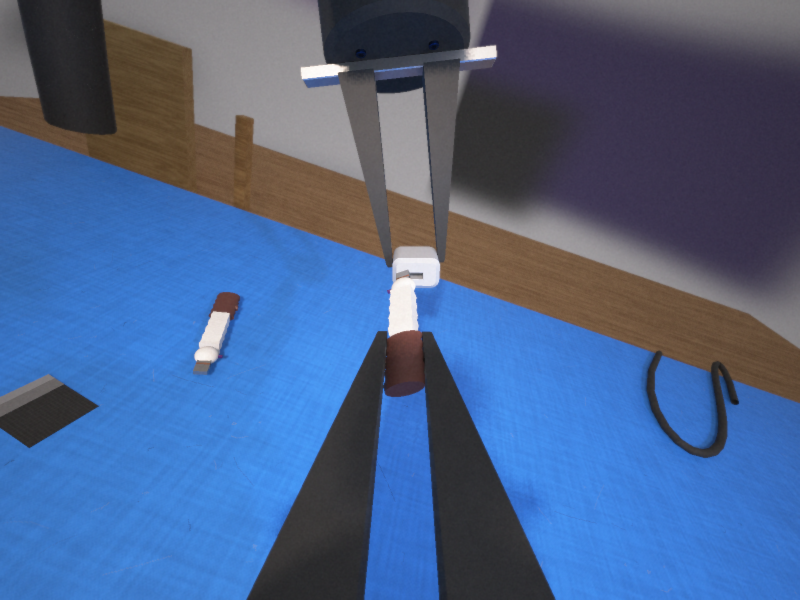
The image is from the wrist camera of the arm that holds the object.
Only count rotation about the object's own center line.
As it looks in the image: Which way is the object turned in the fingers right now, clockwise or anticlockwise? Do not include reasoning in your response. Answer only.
anticlockwise

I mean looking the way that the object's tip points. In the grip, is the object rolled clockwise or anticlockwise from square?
anticlockwise

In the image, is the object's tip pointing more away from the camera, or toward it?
away
